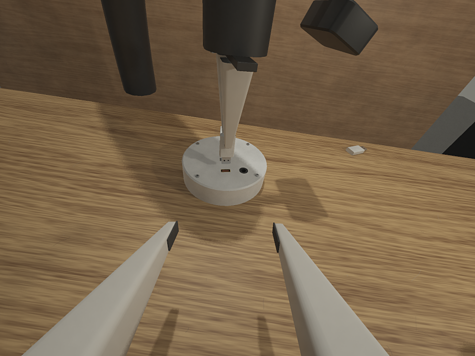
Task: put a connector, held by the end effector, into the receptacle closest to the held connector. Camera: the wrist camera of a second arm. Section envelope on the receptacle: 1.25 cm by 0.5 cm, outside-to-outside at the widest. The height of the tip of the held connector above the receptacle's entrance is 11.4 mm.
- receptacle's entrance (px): (225, 170)
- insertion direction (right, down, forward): [-0.11, 0.71, 0.69]
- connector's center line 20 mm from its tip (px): (226, 150)
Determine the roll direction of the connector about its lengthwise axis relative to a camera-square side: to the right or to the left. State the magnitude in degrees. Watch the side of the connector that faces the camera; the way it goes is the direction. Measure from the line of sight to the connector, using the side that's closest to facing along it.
Hard to tell from this view: somewhere between 13° left and 28° right. I'd look again from closer, or from another side.
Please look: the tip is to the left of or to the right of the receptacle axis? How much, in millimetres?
left, 1 mm
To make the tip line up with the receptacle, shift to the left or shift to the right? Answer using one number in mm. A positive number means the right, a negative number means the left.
1
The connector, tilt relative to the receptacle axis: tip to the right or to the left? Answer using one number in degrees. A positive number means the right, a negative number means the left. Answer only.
1
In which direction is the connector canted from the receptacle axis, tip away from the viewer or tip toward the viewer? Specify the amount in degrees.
toward, 5°
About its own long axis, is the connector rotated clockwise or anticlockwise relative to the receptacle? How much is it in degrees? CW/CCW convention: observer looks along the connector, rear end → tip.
Hard to tell from this view: somewhere between 31° clockwise and 10° anticlockwise. I'd look again from closer, or from another side.
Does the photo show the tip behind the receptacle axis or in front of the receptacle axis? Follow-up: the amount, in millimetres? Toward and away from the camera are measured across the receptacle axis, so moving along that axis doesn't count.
behind, 3 mm
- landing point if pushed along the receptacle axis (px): (225, 169)
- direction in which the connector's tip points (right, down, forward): [-0.10, 0.77, 0.63]
